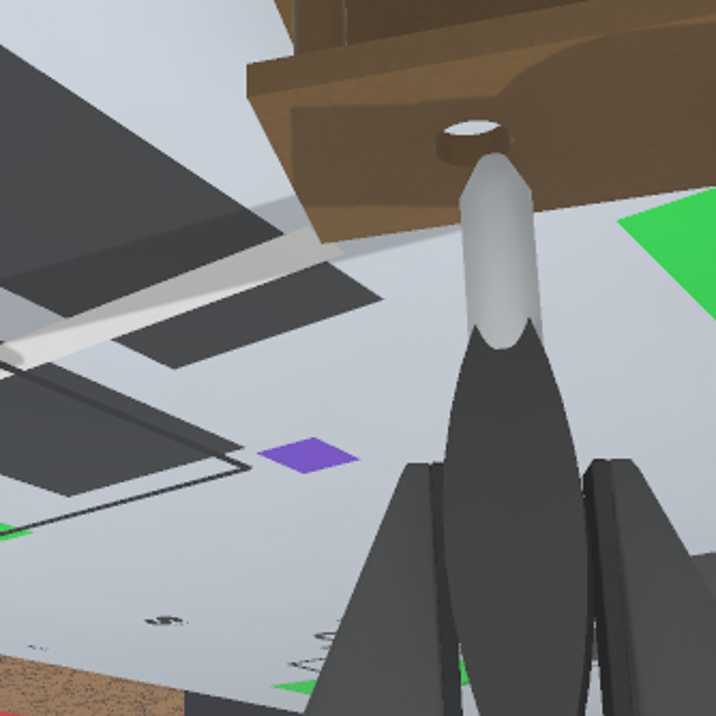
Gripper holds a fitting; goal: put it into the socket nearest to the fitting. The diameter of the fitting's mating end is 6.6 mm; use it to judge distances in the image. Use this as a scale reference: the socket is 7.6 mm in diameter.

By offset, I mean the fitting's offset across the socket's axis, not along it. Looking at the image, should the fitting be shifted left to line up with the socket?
Yes

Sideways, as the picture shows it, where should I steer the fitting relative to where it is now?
Further left

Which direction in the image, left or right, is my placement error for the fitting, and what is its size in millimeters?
Right, 2 mm
